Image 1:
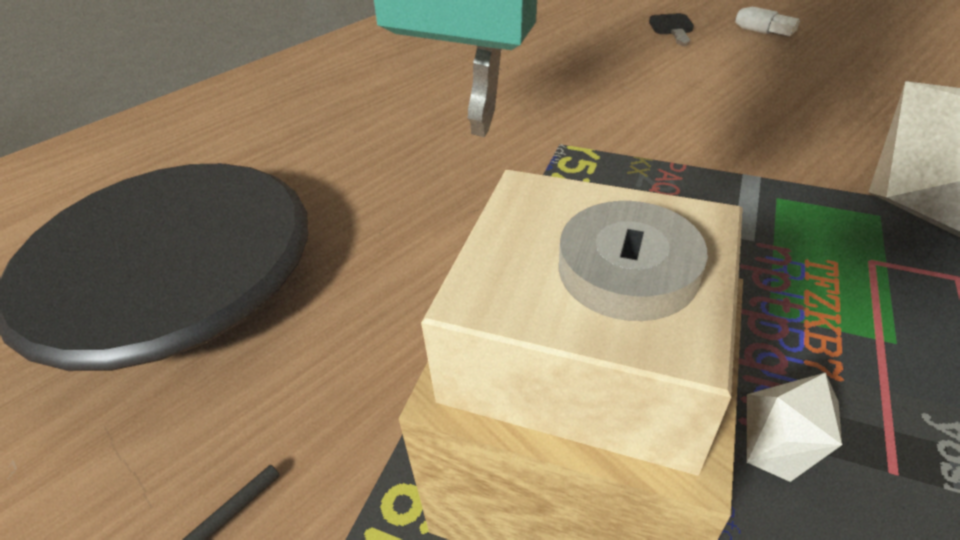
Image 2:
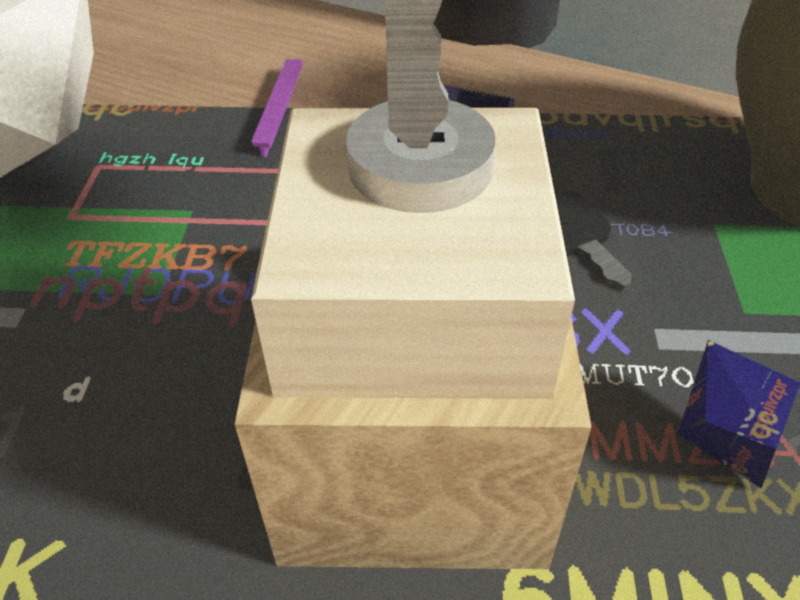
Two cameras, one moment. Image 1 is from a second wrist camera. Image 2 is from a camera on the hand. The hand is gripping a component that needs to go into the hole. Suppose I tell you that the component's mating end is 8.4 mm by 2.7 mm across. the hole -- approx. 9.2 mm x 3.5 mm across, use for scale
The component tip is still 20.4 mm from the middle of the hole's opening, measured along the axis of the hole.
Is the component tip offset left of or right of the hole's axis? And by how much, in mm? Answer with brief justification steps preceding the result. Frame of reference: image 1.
Tip at (479, 132), hole at (632, 244)
Gap along the axis ≈ 20.4 mm
Pushed straight in, it lands at (484, 215)
Its miss has a component of 148.2 px left
Scale that way ≈ 4.86 px/mm
Offset = 148.2 / 4.86 = 30.5 mm
So: Left, 30.5 mm

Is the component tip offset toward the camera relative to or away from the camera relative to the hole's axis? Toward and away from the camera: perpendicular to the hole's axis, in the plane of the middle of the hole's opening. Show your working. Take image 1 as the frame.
Image 1: tip at (479, 132), hole at (632, 244)
Image 2: tip at (418, 144), hole at (420, 137)
Let g be the gap along the axis, d the offset away from image 1's camera, and s the offset to the right in image 1
s ≈ -30.5 mm
In image 1 it looks 16.9 mm out along the axis: 0.76 g + 0.64 d + 0.11 s = 16.9
In image 2 it looks -0.3 mm across the axis (right is positive): -0.97 d - 0.22 s = -0.3
Solving: g = 20.6 mm, d = 7.2 mm
So: Away

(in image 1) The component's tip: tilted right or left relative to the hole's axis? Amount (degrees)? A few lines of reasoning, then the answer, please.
Tip at (479, 132)
10 mm back along its center line: (484, 84)
If it were straight, that would be at (477, 83)
The difference has a component of 7.3 px right
At about 5.52 px/mm, that's 7.3 / 5.52 = 1.3 mm
Its tail end leans asin(1.3 / 10) = 7° that way, so its tip points left
So: Left, 7 degrees
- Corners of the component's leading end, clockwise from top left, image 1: (475, 127), (488, 130), (484, 137), (471, 134)
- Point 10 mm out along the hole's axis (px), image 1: (638, 204)
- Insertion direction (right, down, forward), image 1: [0.05, 0.73, 0.69]
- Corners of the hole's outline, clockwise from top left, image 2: (397, 132), (444, 132), (444, 142), (396, 142)
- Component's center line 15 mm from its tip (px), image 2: (418, 41)
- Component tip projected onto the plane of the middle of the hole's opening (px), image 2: (417, 248)
